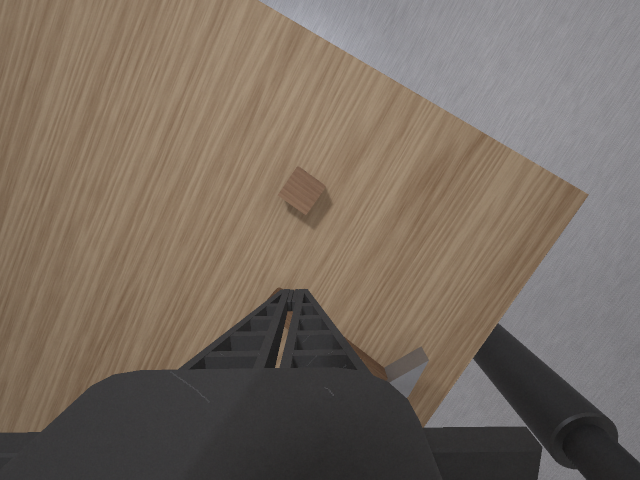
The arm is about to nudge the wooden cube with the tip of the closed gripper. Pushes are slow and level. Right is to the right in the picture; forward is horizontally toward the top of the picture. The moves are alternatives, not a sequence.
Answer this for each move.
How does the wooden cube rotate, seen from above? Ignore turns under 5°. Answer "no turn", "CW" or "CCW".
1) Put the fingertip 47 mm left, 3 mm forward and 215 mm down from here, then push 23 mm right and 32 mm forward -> CW
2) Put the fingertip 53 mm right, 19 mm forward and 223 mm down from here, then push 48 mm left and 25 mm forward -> CCW
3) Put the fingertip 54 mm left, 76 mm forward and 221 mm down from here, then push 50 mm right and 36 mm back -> CW
